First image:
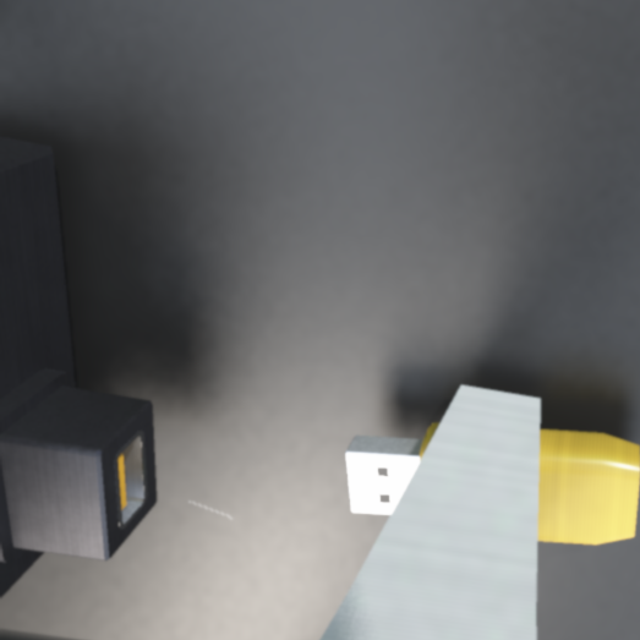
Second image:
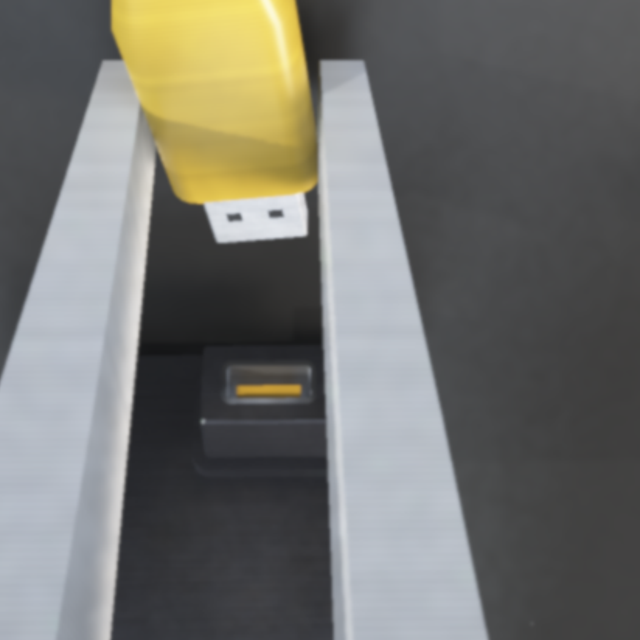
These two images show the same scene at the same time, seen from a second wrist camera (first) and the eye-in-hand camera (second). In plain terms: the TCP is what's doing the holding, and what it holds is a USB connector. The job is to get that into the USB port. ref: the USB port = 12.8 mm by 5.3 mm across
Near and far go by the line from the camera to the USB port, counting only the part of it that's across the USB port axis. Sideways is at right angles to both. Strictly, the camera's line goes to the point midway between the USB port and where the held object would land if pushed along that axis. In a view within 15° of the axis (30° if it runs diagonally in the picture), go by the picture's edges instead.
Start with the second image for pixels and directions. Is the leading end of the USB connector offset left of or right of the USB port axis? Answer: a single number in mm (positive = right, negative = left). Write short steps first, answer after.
Leading end at (262, 225), USB port at (268, 381)
Gap along the axis ≈ 29.9 mm
Pushed straight in, it lands at (264, 335)
Its miss has a component of 3.5 px left
Scale that way ≈ 6.48 px/mm
Offset = 3.5 / 6.48 = 0.5 mm
Answer: -0.5

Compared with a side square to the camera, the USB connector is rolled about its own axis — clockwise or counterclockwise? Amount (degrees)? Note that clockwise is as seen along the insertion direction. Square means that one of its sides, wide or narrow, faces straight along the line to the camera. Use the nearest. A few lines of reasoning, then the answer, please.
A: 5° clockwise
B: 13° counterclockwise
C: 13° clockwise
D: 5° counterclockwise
Across its leading end, its midline runs from (217, 229) to (307, 222)
Square to the camera, that would run from (218, 238) to (305, 213)
So it's rolled about 13° clockwise
Answer: C

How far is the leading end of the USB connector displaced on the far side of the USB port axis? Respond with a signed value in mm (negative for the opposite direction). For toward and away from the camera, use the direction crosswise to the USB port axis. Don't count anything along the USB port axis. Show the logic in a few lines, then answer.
The second image: leading end at (262, 225), USB port at (268, 381)
The first image: leading end at (352, 473), USB port at (131, 479)
Let g be the gap along the axis, d the offset away from the second image's camera, and s the offset to the right in the second image
s ≈ -0.5 mm
In the second image it looks 19.9 mm out along the axis: 0.43 g + 0.9 d = 19.9
In the first image it looks 29.3 mm out along the axis: 0.91 g + 0.29 d + 0.3 s = 29.3
Solving: g = 29.9 mm, d = 7.8 mm
Answer: 7.8

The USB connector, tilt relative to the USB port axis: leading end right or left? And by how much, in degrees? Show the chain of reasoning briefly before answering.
Leading end at (262, 225)
30 mm back along its center line: (220, 71)
If it were straight, that would be at (258, 66)
The difference has a component of 38.7 px left
At about 9.25 px/mm, that's 38.7 / 9.25 = 4.2 mm
Its back end leans asin(4.2 / 30) = 8° that way, so its leading end points right
Answer: Right, 8°
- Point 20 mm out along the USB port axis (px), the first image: (268, 501)
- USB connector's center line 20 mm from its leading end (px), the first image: (477, 481)
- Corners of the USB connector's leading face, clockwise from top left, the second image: (218, 215), (306, 208), (307, 236), (217, 243)
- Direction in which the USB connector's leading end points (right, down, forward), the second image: [0.13, 0.64, 0.75]
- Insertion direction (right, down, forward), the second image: [-0.01, 0.66, 0.75]
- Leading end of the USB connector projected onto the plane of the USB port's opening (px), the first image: (161, 442)

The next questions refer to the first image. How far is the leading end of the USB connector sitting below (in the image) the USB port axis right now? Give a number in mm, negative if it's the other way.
-5.8

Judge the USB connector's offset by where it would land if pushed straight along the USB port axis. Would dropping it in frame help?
Yes
